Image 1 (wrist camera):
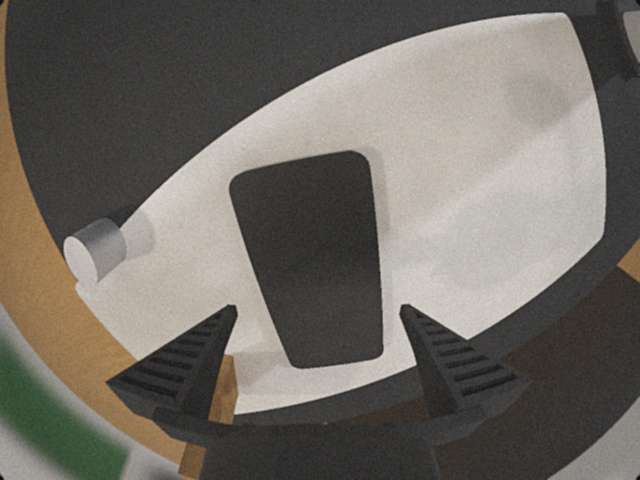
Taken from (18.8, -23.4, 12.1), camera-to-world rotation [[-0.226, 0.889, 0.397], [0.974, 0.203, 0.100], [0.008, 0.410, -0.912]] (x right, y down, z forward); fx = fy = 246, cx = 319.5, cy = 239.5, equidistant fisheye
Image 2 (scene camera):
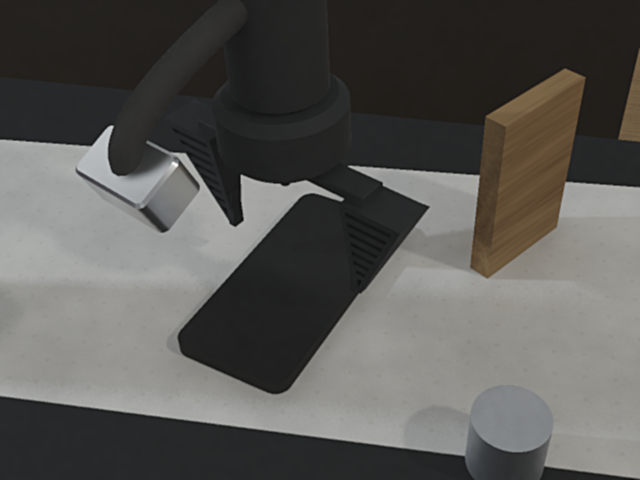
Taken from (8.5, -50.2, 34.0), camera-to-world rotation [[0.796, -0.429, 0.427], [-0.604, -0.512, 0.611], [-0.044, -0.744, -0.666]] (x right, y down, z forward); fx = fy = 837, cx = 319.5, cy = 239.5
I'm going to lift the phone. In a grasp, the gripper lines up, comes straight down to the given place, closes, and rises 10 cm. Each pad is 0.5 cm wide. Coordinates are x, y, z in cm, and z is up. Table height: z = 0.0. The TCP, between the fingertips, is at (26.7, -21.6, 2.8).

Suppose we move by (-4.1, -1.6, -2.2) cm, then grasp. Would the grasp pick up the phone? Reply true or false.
true
